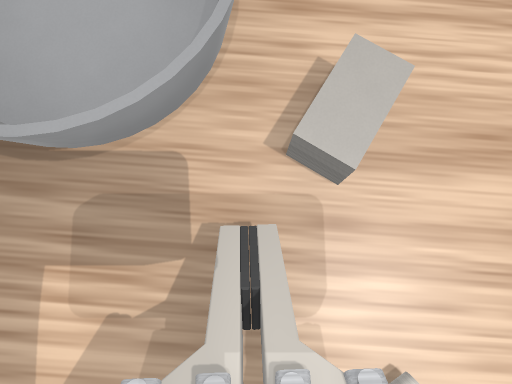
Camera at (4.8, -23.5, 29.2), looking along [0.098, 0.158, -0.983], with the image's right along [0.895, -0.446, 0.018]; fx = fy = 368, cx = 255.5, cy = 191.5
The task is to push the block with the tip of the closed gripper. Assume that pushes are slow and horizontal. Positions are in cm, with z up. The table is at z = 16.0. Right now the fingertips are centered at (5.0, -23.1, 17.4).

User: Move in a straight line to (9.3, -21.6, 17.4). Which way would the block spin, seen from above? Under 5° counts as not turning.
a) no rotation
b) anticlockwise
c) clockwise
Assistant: b
